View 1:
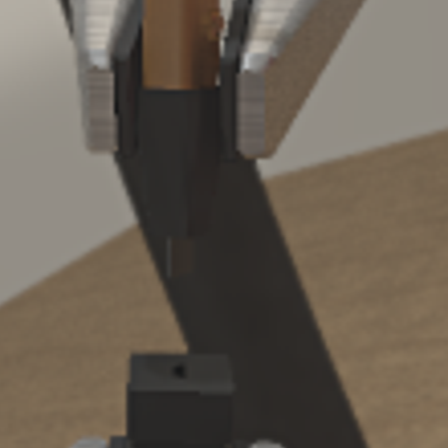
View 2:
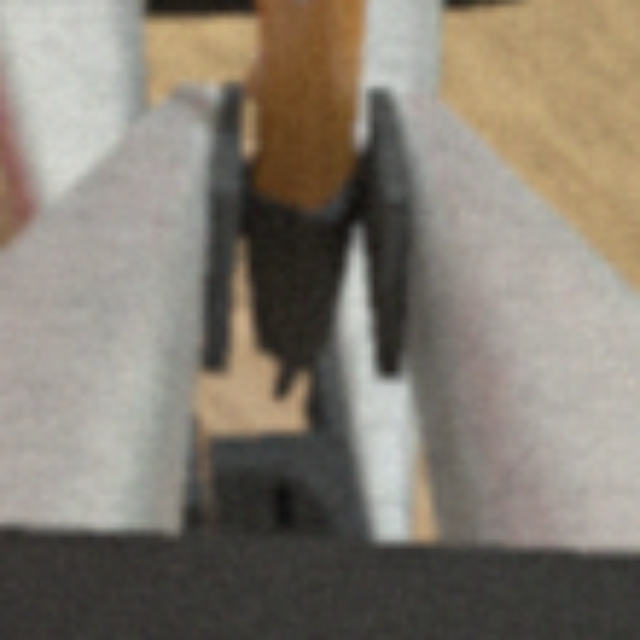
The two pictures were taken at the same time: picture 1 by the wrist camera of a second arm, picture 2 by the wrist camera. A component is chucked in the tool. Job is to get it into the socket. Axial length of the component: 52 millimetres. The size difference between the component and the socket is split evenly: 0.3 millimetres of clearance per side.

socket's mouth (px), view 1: [179, 371]
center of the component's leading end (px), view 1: [179, 274]
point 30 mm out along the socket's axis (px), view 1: [185, 118]
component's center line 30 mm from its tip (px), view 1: [181, 17]
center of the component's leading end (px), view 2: [290, 384]
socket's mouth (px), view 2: [283, 505]
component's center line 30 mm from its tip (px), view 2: [309, 88]
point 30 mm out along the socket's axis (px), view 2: [297, 225]
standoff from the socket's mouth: 12 mm
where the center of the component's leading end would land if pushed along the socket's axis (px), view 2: [285, 490]
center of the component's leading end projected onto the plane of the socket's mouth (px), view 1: [177, 374]
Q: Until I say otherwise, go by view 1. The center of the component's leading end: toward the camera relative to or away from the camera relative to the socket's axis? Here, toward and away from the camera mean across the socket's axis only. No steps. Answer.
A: toward
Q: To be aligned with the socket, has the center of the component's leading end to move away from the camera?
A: yes
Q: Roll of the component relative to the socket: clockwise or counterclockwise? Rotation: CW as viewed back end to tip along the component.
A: clockwise
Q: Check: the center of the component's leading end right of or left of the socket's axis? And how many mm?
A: 0 mm
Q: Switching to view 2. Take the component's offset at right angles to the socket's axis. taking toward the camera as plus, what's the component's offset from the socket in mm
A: -2 mm
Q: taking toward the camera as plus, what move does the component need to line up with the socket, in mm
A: +2 mm
